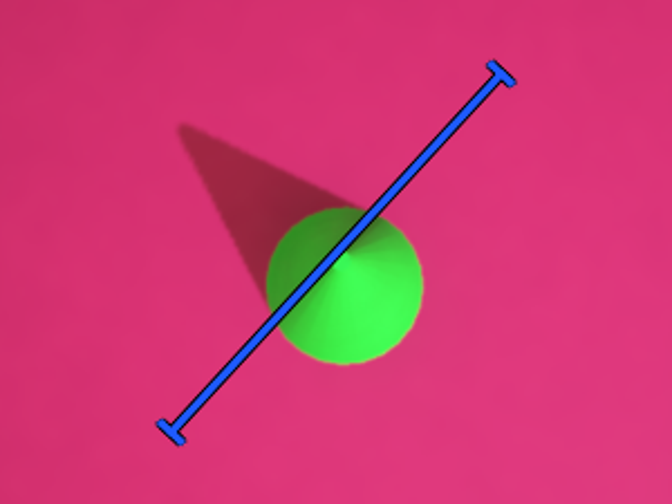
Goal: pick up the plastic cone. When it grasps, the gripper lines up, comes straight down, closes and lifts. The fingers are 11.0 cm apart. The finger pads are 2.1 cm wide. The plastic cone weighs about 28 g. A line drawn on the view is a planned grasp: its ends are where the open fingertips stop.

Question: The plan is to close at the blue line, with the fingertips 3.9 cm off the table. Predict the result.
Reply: It's held firmly, and lifts cleanly.
